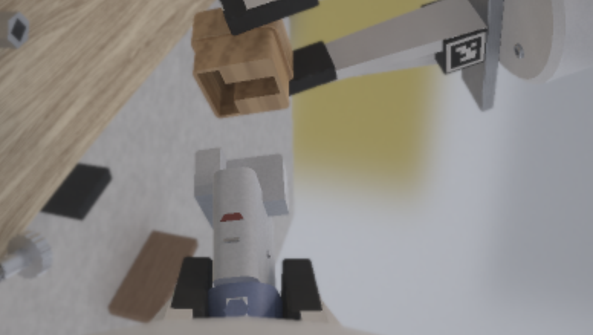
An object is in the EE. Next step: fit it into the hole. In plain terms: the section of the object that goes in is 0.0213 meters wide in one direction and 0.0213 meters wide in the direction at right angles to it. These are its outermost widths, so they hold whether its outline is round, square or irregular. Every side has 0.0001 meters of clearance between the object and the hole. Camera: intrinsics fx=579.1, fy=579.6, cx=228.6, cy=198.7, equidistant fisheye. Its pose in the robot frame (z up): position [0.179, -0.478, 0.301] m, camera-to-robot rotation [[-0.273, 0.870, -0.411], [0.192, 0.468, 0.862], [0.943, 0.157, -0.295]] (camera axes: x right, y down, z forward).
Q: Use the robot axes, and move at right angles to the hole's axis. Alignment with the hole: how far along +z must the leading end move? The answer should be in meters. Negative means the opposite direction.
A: -0.002
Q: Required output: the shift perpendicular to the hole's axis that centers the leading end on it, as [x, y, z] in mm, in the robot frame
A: [0.5, 4.7, -2.1]
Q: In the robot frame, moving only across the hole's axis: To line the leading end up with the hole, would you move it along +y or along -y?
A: +y
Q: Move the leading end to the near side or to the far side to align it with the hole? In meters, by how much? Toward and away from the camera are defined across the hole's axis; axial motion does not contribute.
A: Far side, 0.005 m
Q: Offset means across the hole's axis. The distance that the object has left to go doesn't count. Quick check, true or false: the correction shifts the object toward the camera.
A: False
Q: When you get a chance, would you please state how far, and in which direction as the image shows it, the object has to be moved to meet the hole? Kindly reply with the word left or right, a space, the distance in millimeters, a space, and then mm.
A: left 1 mm
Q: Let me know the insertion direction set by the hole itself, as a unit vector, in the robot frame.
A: [-0.97, 0.00, -0.24]
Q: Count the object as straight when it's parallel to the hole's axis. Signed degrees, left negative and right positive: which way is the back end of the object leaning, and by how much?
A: +3°
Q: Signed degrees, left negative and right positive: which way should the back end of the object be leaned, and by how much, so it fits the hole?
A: -3°
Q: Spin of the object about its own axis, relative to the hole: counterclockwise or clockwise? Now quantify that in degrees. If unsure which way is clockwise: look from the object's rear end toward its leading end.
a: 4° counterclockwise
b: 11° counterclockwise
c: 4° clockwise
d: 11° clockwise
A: c
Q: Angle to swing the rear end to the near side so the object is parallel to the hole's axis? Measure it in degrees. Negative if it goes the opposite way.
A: -1
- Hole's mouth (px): [242, 90]
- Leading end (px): [244, 166]
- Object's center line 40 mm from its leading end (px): [247, 310]
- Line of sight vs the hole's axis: 51°
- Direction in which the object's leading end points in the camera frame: [-0.01, -0.87, 0.49]
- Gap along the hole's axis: 0.030 m
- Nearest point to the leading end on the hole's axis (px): [239, 175]
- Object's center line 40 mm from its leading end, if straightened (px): [240, 311]
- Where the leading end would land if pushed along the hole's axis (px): [247, 79]
